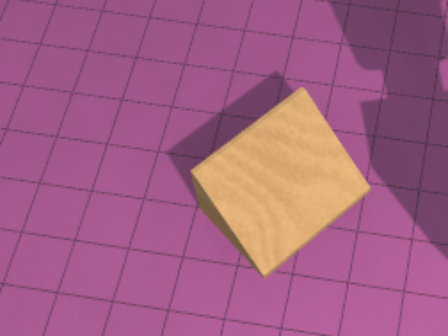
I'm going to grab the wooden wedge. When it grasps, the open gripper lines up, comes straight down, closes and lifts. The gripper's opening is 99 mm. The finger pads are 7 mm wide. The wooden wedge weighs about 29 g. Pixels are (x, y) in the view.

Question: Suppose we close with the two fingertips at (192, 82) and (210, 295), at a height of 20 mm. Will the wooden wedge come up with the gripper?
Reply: No.
